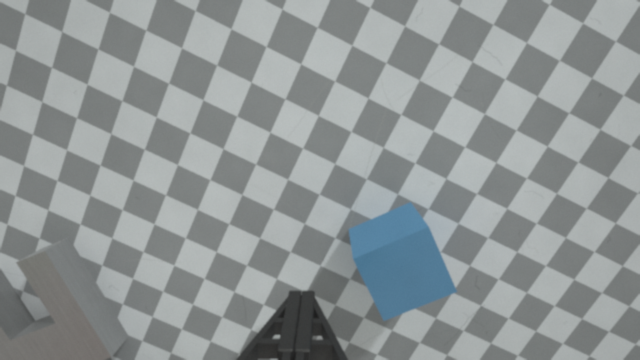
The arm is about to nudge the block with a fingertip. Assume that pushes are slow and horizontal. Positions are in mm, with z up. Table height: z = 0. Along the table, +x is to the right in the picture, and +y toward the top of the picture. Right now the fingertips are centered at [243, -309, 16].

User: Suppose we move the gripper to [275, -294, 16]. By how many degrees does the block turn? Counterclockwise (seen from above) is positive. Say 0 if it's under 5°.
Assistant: 0

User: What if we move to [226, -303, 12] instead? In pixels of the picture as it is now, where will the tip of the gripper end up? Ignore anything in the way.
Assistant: [261, 279]
